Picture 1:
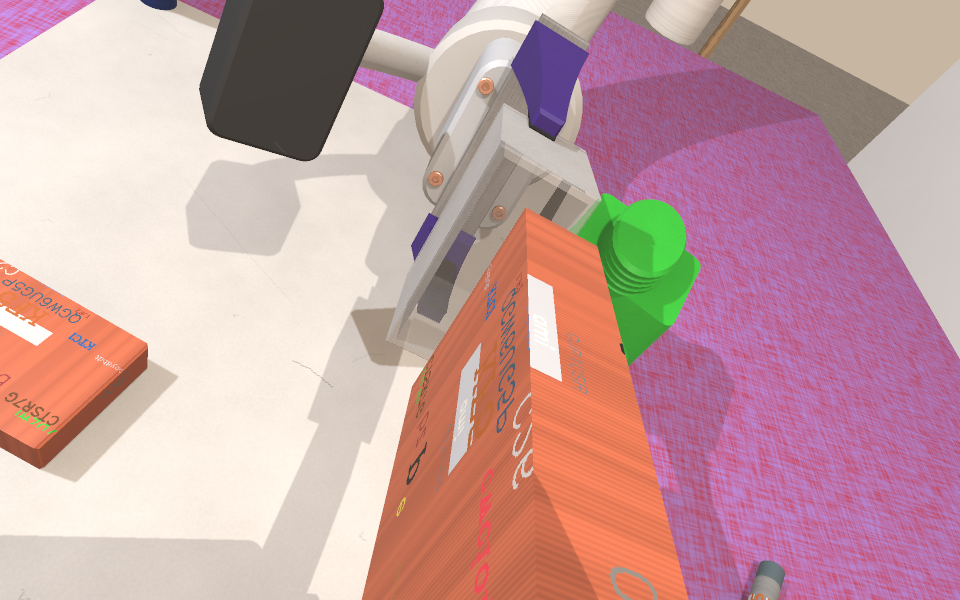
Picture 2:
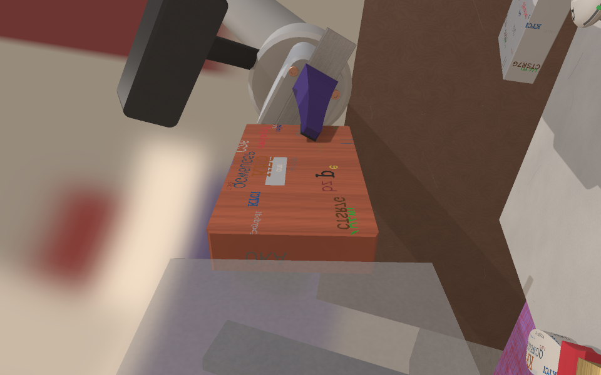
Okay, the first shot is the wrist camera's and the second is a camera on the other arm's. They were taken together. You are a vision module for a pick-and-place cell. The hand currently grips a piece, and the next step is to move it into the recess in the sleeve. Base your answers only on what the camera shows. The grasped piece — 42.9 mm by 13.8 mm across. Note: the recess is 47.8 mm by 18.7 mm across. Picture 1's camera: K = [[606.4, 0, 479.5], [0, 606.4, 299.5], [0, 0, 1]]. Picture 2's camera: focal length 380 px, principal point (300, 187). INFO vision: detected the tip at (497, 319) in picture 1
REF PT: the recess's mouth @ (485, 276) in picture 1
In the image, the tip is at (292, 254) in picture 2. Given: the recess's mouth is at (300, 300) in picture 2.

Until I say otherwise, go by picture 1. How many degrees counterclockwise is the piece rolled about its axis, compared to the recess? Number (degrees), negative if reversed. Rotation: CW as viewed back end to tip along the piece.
0

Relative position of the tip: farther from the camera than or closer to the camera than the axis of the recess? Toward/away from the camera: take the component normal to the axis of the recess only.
Closer

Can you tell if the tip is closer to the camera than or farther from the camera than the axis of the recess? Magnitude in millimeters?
Closer, 1 mm

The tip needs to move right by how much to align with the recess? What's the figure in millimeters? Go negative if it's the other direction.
-3

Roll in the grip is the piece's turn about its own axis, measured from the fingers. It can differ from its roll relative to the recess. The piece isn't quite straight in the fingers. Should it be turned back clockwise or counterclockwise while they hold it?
It should be turned back counterclockwise, 28 degrees.

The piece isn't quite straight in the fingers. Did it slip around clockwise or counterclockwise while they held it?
It slipped around clockwise, 28 degrees.
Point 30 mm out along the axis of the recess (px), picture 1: (476, 364)
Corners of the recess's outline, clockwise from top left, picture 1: (504, 156), (588, 204), (469, 374), (396, 339)
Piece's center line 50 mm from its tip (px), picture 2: (296, 166)
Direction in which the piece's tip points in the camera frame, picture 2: [-0.01, 0.50, -0.87]
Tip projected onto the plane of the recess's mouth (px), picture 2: (289, 307)
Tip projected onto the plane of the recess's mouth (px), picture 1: (499, 273)
